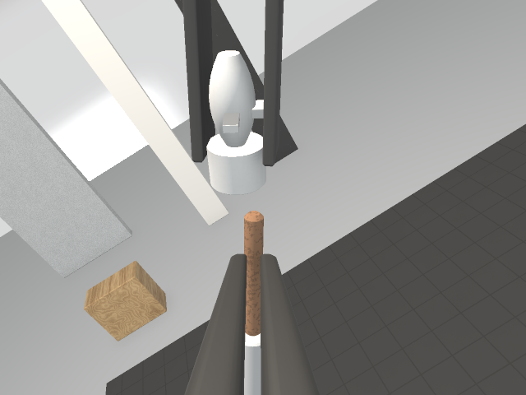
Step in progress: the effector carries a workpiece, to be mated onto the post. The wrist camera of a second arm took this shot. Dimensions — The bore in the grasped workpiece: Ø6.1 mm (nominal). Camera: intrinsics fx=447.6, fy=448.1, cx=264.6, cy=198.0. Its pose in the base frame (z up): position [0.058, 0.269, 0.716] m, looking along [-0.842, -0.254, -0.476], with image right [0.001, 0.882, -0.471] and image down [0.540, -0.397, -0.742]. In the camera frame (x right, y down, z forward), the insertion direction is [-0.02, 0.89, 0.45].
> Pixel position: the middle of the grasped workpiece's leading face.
(238, 180)
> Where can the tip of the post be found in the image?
(254, 213)
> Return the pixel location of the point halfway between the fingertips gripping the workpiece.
(237, 154)
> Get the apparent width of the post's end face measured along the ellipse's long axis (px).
11
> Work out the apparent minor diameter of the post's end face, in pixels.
5
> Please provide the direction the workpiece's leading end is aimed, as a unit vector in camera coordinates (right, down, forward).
[0.03, 0.84, 0.54]
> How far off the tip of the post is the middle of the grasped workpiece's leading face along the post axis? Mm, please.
9.6 mm
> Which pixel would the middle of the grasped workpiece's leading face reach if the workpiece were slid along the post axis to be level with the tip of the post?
(238, 210)
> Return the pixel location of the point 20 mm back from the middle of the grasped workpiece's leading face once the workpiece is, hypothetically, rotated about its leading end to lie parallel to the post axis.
(238, 110)
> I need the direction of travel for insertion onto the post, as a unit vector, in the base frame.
[0.10, -0.48, -0.87]
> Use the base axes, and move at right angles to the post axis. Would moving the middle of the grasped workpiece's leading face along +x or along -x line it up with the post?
+x
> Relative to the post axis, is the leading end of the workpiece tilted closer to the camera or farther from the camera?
farther
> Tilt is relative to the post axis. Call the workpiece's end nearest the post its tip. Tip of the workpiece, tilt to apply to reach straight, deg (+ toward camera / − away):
6°
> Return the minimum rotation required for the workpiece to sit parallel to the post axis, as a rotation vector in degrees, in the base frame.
[-3, -6, 3]
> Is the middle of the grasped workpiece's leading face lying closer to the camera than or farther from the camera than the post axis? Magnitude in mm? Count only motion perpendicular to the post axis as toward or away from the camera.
1.7 mm farther
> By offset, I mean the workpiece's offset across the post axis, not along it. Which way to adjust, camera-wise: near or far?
Near.
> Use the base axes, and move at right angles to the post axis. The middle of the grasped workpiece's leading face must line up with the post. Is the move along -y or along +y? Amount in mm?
3.9 mm +y
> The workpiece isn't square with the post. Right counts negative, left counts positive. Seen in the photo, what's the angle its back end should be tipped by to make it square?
-3°
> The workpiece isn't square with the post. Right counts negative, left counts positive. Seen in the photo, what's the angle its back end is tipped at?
3°
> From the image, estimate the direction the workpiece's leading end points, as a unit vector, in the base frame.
[-0.01, -0.44, -0.90]
